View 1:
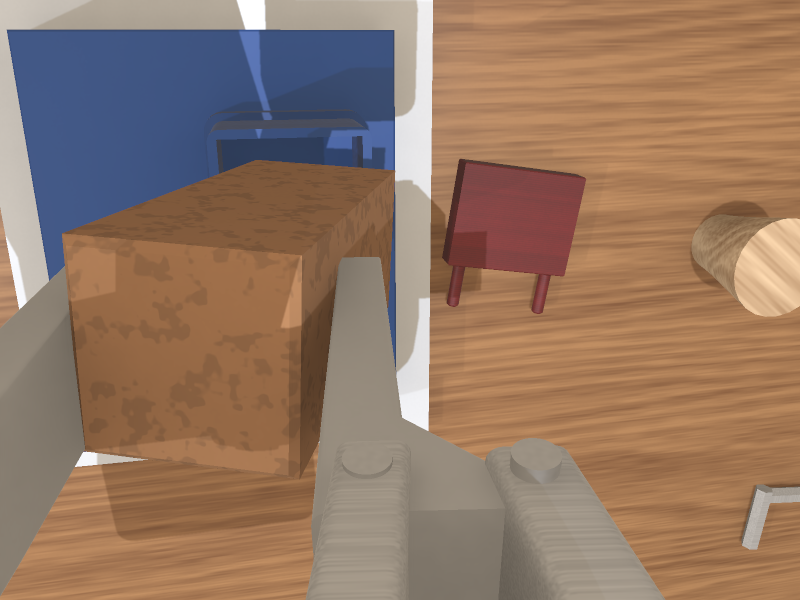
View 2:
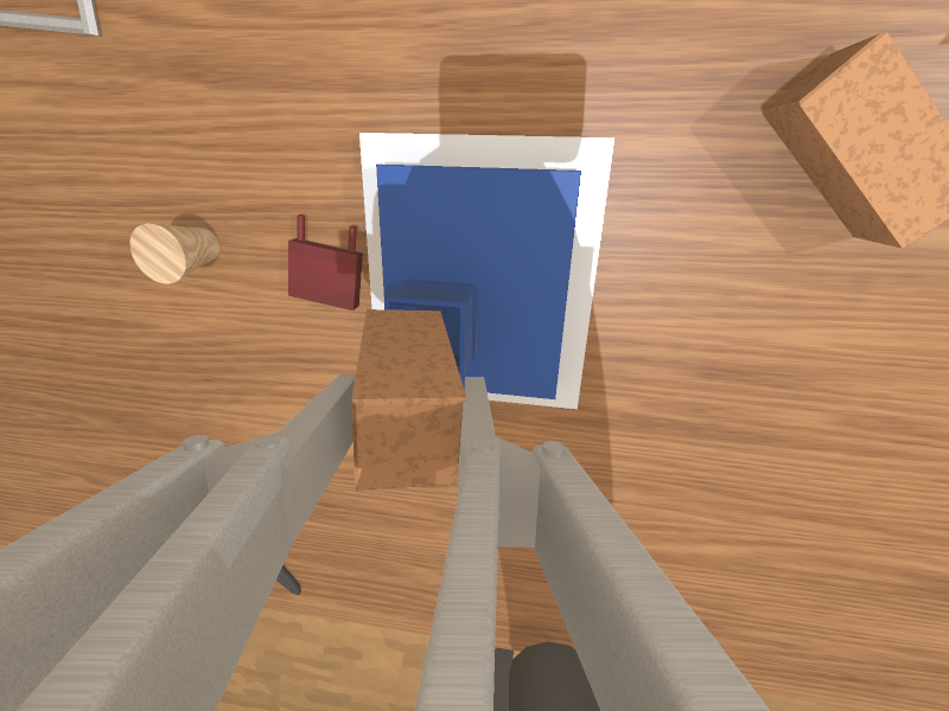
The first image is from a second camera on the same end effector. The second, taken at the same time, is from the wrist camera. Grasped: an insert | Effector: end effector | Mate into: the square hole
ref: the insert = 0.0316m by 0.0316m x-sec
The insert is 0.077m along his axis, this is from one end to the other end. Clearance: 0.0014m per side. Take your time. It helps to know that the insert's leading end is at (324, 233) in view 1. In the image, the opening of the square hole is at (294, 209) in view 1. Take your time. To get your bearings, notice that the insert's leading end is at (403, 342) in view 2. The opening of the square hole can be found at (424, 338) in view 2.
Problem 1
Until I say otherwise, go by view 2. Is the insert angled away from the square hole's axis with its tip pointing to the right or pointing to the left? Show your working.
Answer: Tip at (403, 342)
50 mm back along its center line: (406, 399)
If it were straight, that would be at (358, 396)
The difference has a component of 45.5 px to the right
At about 2.77 px/mm, that's 45.5 / 2.77 = 16.4 mm
Its rear end leans asin(16.4 / 50) = 19° that way, so its tip points to the left
Answer: Left
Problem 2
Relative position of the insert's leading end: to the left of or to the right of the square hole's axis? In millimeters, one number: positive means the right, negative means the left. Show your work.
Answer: Tip at (403, 342), square hole at (424, 338)
Gap along the axis ≈ 13.4 mm
Pushed straight in, it lands at (412, 331)
Its miss has a component of 12.2 px to the left
Scale that way ≈ 2.02 px/mm
Offset = 12.2 / 2.02 = 6.0 mm
Answer: -6.0
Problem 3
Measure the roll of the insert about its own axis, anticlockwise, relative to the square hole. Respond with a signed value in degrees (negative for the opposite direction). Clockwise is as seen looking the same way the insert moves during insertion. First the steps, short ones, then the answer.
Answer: Across its tip, its midline runs from (370, 342) to (435, 342)
Matched to the square hole, that would run from (370, 343) to (435, 340)
So it's rolled about 3° clockwise
Answer: -3
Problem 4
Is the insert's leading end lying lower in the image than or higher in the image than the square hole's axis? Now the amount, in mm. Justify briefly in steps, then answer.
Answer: Tip at (403, 342), square hole at (424, 338)
Gap along the axis ≈ 13.4 mm
Pushed straight in, it lands at (412, 331)
Its miss has a component of 6.3 px toward the top of the picture
Scale that way ≈ 1.94 px/mm
Offset = 6.3 / 1.94 = 3.2 mm
Answer: 3.2 mm higher
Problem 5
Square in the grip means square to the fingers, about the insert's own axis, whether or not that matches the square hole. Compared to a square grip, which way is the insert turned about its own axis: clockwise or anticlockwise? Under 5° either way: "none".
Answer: none
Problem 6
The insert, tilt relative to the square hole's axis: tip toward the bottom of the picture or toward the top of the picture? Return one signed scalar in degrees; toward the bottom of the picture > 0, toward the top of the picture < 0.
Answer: -2
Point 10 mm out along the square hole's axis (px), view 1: (296, 218)
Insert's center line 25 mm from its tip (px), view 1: (293, 261)
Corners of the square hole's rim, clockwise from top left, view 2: (388, 302), (460, 307), (459, 374), (392, 367)
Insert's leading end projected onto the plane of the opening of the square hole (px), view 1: (320, 220)
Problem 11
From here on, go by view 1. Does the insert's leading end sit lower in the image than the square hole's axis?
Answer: Yes
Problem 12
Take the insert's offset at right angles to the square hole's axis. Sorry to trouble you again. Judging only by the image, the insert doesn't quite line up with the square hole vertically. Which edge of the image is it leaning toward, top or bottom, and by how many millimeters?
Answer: Bottom, 3.0 mm
